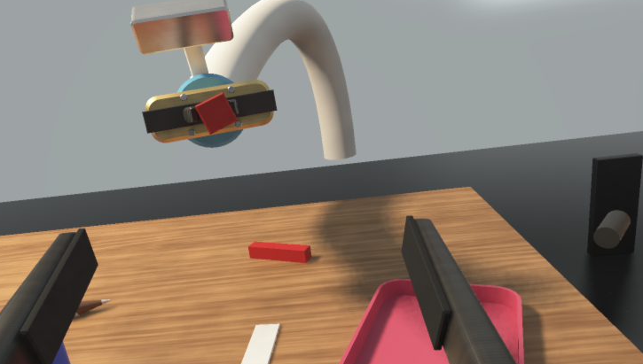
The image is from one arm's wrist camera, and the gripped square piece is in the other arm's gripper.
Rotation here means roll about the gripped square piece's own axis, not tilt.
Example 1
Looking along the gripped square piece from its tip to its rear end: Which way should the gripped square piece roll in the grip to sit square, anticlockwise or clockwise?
Clockwise

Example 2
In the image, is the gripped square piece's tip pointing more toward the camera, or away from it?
Toward
